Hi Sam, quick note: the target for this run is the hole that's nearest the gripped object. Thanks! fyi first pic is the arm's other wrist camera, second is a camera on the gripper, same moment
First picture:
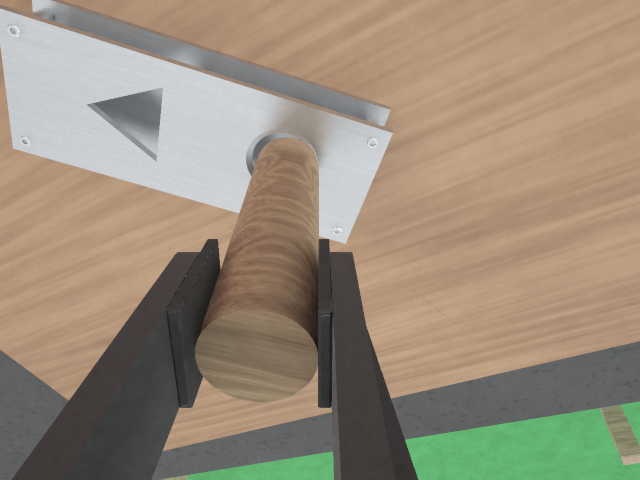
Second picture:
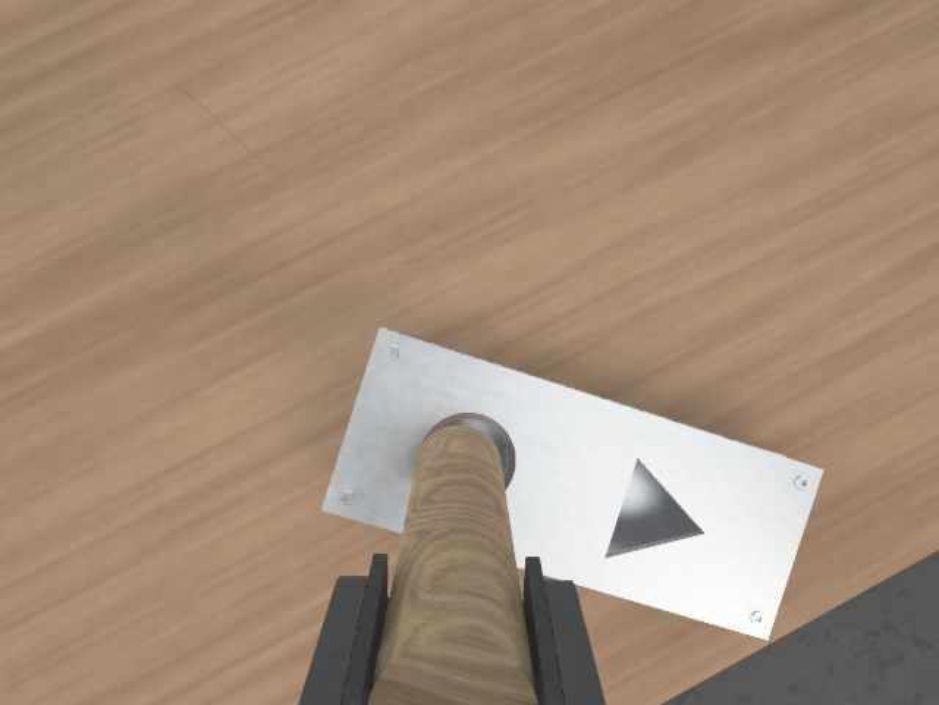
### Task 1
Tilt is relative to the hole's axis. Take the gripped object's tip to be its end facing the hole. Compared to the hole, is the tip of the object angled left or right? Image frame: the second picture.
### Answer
Right.

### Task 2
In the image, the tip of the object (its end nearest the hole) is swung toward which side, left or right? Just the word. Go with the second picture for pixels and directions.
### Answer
right

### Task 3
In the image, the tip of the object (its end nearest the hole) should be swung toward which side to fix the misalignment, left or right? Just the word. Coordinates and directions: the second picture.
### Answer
left

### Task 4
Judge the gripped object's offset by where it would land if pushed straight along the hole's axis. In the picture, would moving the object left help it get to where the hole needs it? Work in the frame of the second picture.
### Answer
No

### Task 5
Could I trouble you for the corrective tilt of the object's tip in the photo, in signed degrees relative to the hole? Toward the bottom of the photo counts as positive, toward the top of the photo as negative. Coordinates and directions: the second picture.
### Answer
+8°

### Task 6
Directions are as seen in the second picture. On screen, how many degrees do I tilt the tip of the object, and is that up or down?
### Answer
8°, down
